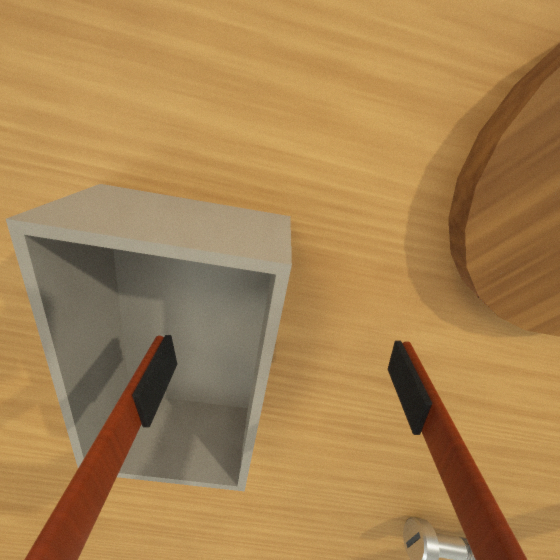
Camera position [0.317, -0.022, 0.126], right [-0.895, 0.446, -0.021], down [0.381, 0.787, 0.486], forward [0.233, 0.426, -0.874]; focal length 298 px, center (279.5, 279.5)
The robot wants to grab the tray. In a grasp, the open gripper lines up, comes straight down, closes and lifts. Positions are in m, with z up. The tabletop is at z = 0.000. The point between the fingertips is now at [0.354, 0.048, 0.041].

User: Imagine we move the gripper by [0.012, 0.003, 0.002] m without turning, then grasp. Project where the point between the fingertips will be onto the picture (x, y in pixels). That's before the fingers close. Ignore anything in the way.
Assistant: [258, 372]

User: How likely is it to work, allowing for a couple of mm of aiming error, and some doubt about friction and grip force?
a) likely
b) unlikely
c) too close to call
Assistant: a

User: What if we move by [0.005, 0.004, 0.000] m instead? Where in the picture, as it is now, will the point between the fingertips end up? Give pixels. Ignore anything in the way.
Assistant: [275, 363]

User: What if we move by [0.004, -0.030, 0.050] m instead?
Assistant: [195, 431]

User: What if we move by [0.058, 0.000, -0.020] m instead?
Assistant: [175, 362]

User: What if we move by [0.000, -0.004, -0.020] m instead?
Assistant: [278, 313]
